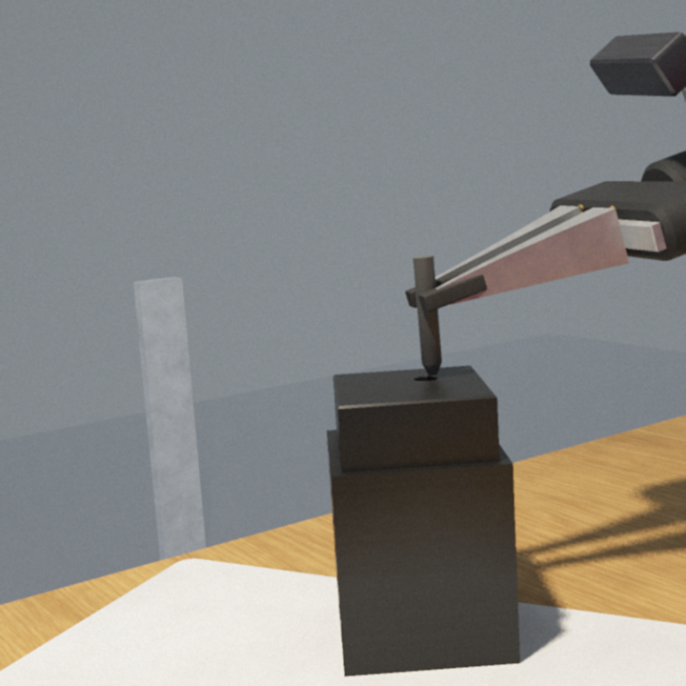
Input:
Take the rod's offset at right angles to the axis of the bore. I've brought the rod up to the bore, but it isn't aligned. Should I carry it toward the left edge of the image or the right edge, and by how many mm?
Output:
The left edge, 3.9 mm

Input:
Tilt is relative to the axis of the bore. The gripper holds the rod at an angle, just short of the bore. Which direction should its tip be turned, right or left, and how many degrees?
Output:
Left, 2 degrees

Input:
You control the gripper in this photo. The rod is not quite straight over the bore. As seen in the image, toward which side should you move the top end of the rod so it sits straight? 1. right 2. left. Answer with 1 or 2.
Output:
1

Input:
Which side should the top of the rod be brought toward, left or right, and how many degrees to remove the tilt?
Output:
Right, 2°
